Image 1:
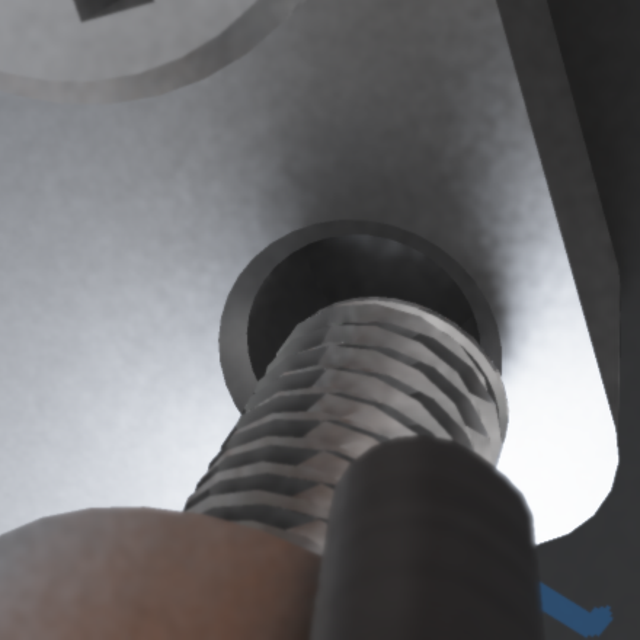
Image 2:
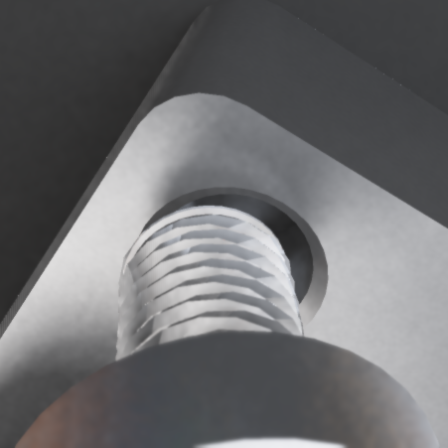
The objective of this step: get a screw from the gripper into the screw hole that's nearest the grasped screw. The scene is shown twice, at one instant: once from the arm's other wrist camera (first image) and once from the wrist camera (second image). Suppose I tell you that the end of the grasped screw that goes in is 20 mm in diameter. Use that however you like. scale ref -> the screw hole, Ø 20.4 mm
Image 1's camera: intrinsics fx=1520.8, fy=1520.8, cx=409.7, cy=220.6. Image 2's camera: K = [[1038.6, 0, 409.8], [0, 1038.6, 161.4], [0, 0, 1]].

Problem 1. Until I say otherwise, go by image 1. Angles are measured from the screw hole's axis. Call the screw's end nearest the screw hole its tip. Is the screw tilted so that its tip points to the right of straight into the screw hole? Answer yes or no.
yes
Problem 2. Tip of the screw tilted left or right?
Right
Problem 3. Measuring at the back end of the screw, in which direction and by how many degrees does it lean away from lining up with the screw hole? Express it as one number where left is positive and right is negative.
+4°
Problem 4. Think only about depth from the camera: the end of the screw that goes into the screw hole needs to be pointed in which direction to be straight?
Away from the camera
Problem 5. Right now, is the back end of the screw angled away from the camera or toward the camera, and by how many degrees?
Away from the camera, 11 degrees
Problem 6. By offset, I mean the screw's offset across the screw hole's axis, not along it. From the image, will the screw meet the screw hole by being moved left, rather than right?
Yes
